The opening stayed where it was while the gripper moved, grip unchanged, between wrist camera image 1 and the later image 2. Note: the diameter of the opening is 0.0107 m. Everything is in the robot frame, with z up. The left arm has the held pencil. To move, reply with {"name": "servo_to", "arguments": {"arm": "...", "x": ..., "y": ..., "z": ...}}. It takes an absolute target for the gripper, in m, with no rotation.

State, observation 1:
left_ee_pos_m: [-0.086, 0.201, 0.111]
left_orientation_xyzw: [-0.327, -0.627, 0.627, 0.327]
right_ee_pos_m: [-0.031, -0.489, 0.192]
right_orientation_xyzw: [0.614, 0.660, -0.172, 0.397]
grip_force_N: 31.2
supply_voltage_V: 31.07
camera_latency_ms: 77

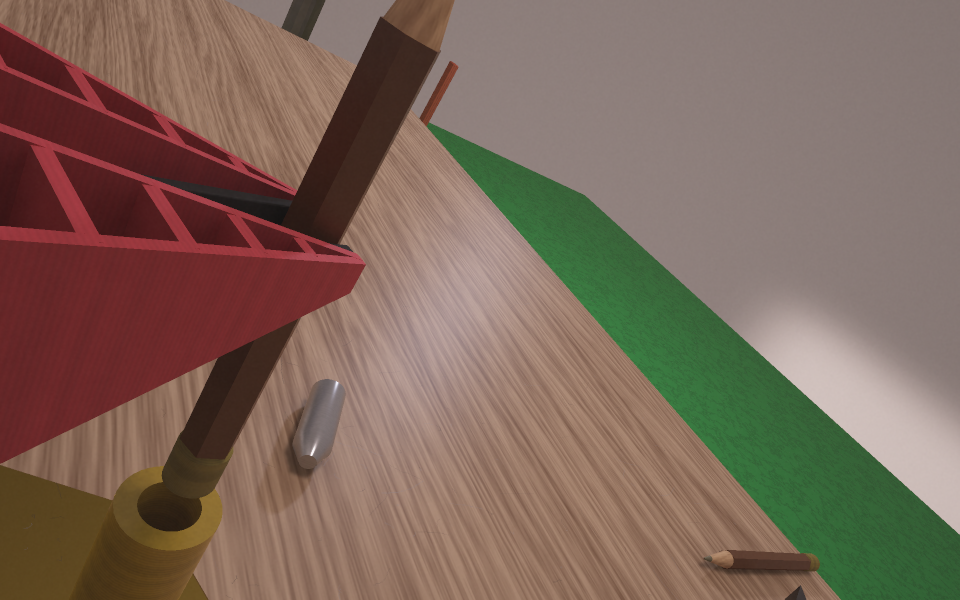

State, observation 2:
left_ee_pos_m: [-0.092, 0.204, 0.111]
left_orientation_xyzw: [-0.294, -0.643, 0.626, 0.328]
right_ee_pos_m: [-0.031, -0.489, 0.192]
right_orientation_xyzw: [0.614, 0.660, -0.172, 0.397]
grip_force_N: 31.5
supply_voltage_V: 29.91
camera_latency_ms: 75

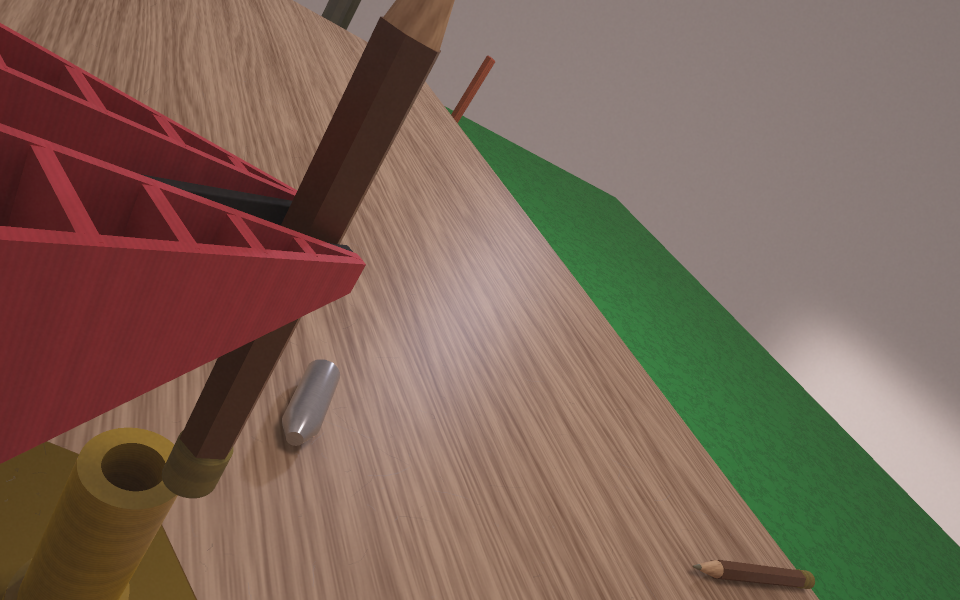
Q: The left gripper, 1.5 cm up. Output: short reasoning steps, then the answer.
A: Now at [-0.092, 0.204, 0.111]
Move by [0.000, 0.000, 0.015]
x: -0.092 + 0.000 = -0.092
y: 0.204 + 0.000 = 0.204
z: 0.111 + 0.015 = 0.126
Answer: {"name": "servo_to", "arguments": {"arm": "left", "x": -0.092, "y": 0.204, "z": 0.126}}
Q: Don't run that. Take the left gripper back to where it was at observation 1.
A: {"name": "servo_to", "arguments": {"arm": "left", "x": -0.086, "y": 0.201, "z": 0.111}}
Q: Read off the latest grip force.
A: 31.5 N
